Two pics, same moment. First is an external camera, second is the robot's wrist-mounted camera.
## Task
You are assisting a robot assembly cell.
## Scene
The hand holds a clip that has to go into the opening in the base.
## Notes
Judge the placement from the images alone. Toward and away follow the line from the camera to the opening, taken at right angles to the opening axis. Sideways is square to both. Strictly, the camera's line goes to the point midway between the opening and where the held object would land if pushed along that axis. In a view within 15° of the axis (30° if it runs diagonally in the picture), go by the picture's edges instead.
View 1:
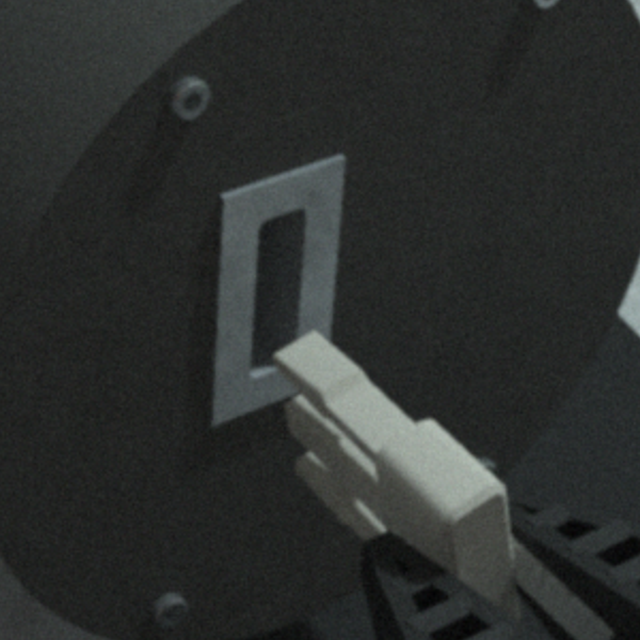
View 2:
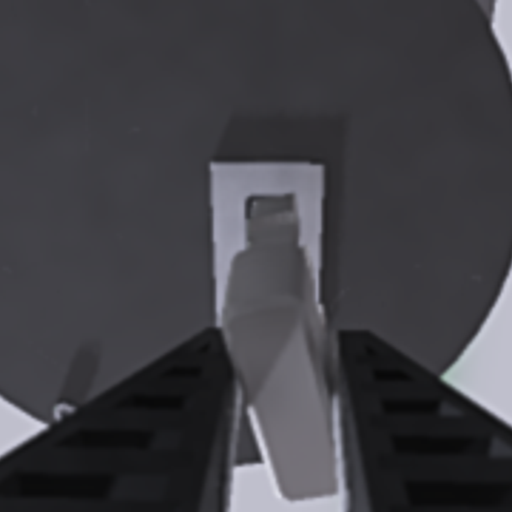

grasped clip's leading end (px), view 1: [306, 403]
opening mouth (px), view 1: [277, 294]
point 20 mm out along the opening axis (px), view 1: [354, 366]
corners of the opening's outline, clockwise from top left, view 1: [258, 222], [307, 205], [295, 362], [249, 380]
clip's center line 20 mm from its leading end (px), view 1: [386, 481]
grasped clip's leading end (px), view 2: [290, 261]
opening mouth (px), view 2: [267, 262]
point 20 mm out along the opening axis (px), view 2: [263, 312]
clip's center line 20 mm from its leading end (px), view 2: [290, 318]
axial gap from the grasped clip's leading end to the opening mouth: 15.5 mm
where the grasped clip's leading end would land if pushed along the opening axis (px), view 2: [291, 227]
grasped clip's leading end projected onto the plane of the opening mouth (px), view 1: [248, 346]

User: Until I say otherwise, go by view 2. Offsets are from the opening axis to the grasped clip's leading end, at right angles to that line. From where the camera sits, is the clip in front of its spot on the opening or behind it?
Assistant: in front

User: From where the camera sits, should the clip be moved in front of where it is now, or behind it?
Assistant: behind

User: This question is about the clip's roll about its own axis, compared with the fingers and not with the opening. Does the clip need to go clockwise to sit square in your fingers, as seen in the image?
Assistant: Yes

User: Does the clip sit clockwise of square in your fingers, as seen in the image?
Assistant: No

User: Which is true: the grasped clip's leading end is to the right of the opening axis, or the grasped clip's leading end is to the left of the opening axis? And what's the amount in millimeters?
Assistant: 4.6 mm right

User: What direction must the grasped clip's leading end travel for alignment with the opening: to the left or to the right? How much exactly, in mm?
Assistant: 4.6 mm left

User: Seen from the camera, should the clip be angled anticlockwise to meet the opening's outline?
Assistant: No
